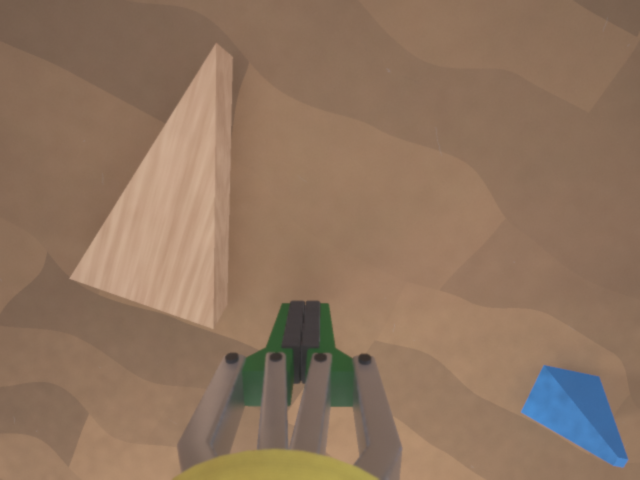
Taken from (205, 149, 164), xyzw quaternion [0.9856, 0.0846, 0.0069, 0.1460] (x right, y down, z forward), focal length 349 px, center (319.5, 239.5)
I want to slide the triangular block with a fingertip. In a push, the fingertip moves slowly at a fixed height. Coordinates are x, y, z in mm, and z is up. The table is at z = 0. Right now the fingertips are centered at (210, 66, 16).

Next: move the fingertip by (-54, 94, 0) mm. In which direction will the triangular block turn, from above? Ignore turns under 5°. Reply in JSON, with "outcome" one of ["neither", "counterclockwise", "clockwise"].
{"outcome": "counterclockwise"}

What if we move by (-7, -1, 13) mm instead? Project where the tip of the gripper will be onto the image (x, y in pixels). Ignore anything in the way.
(286, 330)
